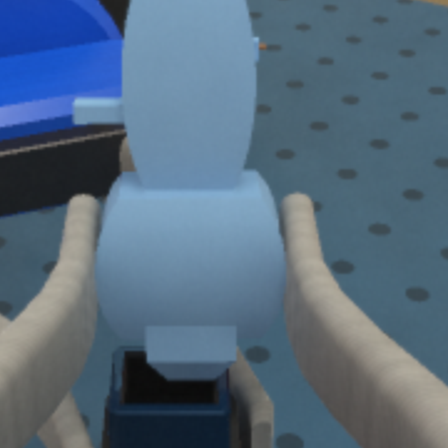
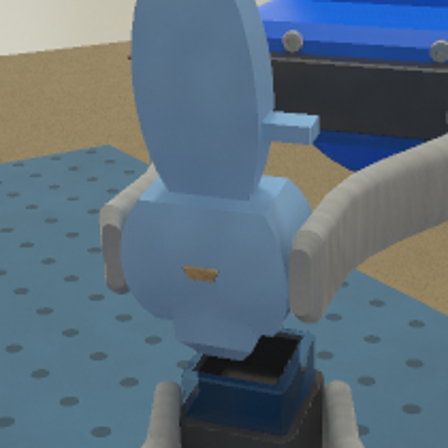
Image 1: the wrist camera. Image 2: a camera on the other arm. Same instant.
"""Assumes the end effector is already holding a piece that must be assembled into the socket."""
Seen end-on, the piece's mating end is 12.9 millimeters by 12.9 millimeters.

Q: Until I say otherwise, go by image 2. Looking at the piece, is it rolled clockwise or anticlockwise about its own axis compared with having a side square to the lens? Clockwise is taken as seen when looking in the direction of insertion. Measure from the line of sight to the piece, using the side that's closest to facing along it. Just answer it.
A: Clockwise

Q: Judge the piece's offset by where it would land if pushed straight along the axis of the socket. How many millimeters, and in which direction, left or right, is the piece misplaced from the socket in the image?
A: 3.2 mm, left

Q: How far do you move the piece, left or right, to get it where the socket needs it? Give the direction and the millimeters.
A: 3.2 mm right

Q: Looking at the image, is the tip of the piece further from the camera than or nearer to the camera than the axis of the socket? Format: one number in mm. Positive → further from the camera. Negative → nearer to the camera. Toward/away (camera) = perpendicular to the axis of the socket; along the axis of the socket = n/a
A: 0.8

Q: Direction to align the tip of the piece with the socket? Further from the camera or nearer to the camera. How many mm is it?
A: 0.8 mm nearer

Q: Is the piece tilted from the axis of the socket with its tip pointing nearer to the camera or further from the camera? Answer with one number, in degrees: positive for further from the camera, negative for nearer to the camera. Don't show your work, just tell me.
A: 3.2

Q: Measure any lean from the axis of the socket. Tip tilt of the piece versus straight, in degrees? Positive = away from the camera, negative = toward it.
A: +3.2°

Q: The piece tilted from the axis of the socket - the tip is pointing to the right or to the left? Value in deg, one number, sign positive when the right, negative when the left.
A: 1.3

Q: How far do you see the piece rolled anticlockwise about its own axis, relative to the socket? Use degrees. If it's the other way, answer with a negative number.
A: 0.0

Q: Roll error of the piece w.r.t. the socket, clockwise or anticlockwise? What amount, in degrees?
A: 0.0°
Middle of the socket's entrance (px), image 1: (169, 377)
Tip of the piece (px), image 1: (191, 368)
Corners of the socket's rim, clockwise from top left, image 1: (127, 353), (212, 353), (214, 402), (123, 402)
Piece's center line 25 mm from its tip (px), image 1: (189, 214)
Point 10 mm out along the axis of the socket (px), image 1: (168, 319)
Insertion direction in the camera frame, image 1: [0.02, 0.93, 0.37]
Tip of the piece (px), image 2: (229, 344)
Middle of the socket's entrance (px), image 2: (249, 352)
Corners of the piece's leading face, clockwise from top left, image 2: (217, 329), (256, 335), (242, 360), (202, 354)
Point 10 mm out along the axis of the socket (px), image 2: (246, 302)
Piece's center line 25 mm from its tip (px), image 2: (216, 215)
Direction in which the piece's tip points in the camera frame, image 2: [0.07, 0.81, 0.59]
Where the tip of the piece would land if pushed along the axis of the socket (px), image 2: (230, 351)
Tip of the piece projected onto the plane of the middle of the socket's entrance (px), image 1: (191, 375)
